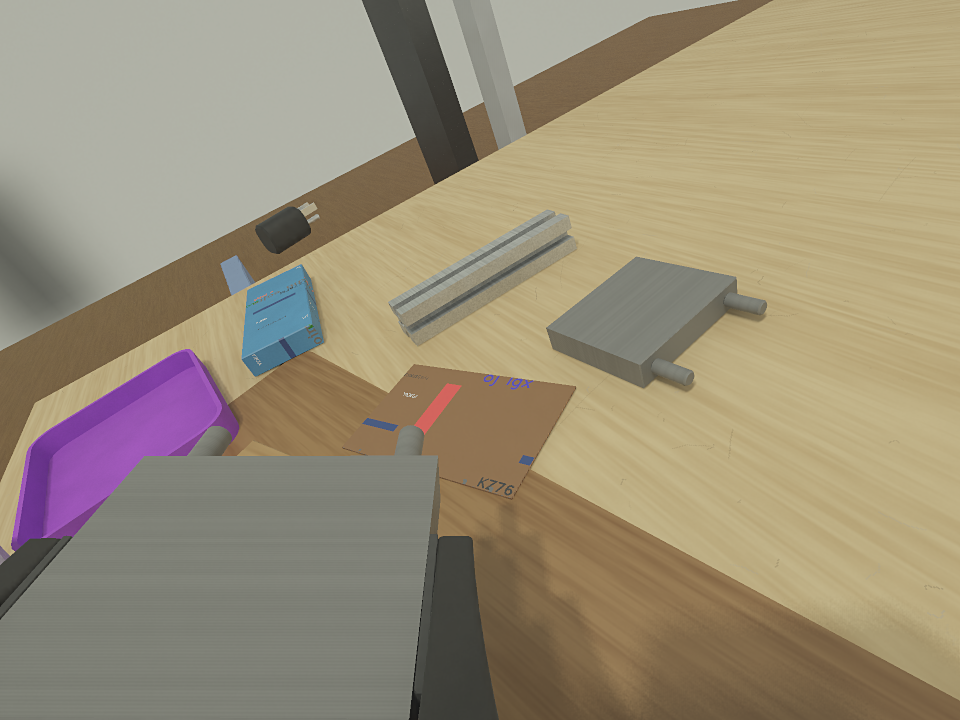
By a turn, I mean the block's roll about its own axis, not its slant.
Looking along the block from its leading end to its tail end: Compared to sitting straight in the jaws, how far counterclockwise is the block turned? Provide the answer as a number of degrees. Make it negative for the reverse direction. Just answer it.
0
